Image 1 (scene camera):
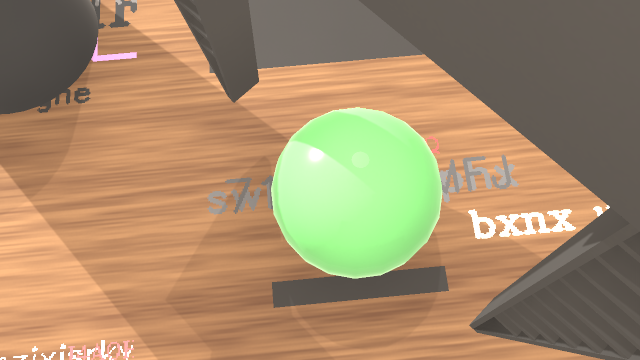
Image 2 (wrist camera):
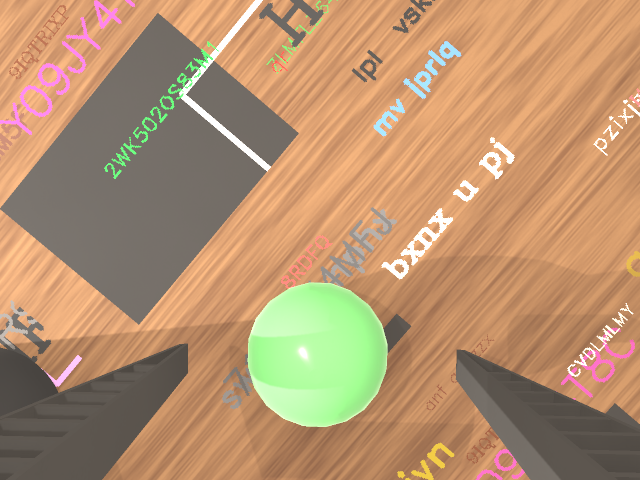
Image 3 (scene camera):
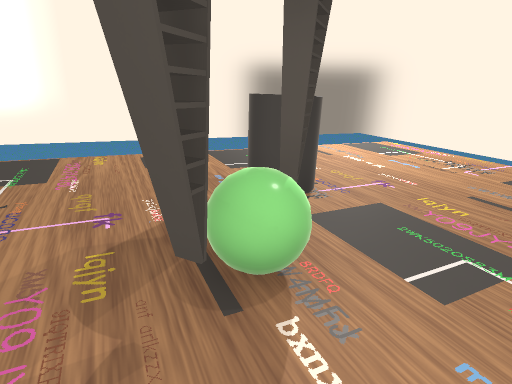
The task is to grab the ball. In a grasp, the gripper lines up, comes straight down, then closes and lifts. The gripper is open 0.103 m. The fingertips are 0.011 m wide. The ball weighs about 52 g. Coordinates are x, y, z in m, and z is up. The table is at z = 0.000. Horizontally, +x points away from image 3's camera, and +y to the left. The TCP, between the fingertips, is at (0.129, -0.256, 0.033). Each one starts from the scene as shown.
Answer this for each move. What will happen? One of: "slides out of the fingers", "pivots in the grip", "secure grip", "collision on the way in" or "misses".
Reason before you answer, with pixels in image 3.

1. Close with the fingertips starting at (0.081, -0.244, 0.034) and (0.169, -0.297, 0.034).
Open fingertips: (219, 257) and (319, 188)
Their height above the table: 0.034 m
Way in: clear.
The fingers overlap it by 0.020 m from their tips.
Width at the pads: 0.049 m
Once gripped, the pads press on it about 20° from head-on.
Weight: about 52 g
Center of mass: (258, 219), 0.013 m horizontally from the middle of where it's gripped
The pads can hold that.
Answer: secure grip

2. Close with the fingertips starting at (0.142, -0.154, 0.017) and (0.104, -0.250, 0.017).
Open fingertips: (73, 222) and (240, 263)
Their height above the table: 0.017 m
Way in: a finger hits the ball at (247, 203).
Answer: collision on the way in

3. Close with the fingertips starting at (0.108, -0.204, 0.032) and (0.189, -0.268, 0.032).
Open fingertips: (137, 225) and (271, 179)
Their height above the table: 0.032 m
Way in: clear.
The fingers overlap it by 0.010 m from their tips.
They meet a corner or a slope.
That's too steep for friction to hold.
Answer: slides out of the fingers
